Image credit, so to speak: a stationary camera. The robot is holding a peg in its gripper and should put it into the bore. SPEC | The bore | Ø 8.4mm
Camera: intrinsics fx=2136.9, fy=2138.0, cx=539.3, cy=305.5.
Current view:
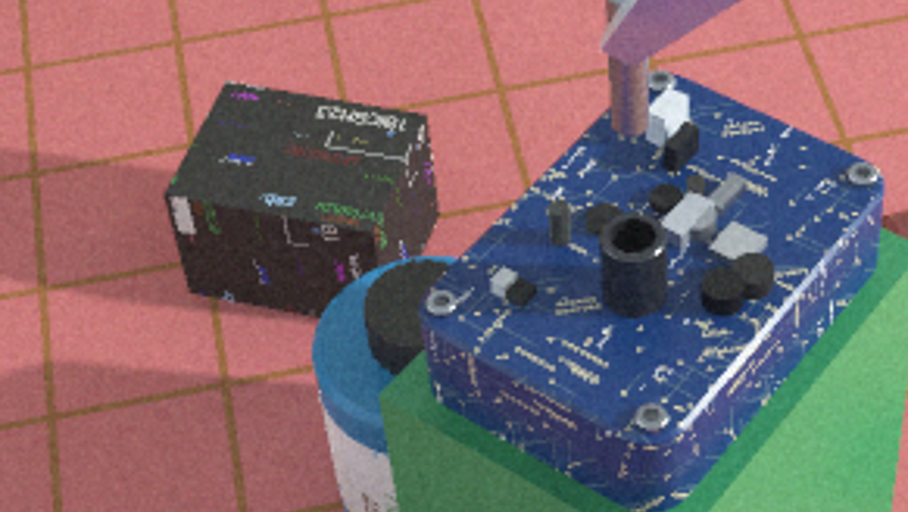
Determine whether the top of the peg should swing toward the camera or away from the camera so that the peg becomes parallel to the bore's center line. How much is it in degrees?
away, 4 deg
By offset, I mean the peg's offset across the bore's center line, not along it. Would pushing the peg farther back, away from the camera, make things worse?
Yes
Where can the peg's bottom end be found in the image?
(630,122)
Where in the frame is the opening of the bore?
(632,235)
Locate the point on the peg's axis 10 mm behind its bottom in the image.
(629,82)
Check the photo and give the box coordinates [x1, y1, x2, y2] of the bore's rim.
[609, 218, 656, 253]
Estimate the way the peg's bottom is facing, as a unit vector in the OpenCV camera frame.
[0.06, 0.60, 0.80]
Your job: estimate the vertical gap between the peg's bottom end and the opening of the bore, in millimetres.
24.7 mm
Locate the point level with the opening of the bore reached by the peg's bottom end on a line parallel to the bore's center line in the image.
(633,220)
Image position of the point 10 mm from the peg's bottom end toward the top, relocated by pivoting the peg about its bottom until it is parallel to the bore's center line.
(629,79)
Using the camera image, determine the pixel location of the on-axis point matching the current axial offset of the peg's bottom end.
(630,137)
